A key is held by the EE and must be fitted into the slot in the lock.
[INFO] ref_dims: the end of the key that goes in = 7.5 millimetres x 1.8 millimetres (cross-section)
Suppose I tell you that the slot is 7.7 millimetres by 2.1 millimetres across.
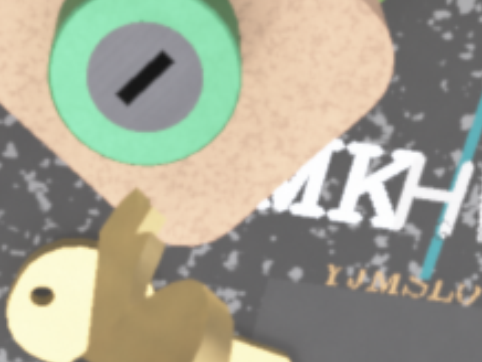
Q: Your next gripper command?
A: It's lined up and straight, so guide it straight in.
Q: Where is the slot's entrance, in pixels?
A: (144, 78)
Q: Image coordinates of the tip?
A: (135, 200)
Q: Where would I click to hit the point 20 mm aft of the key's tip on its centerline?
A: (127, 297)
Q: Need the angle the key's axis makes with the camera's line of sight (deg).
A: 25°
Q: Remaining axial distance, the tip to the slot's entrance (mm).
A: 32.8 mm
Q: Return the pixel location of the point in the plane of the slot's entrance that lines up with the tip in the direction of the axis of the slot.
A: (144, 78)
